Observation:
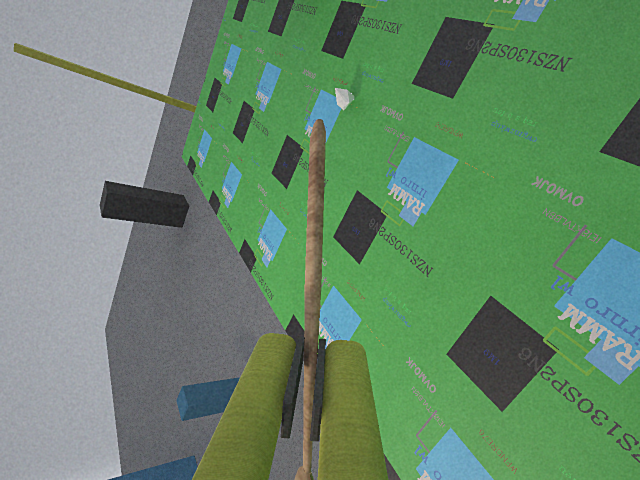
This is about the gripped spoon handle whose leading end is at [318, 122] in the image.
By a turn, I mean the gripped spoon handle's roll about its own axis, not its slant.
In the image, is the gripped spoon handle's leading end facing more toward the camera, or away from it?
away
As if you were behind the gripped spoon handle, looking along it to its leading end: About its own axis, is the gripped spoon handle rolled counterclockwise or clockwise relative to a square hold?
clockwise
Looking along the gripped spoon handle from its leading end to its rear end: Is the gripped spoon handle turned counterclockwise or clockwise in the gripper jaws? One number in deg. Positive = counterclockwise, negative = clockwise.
19
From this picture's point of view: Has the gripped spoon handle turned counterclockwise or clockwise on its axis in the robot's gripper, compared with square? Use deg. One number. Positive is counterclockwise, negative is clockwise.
-19
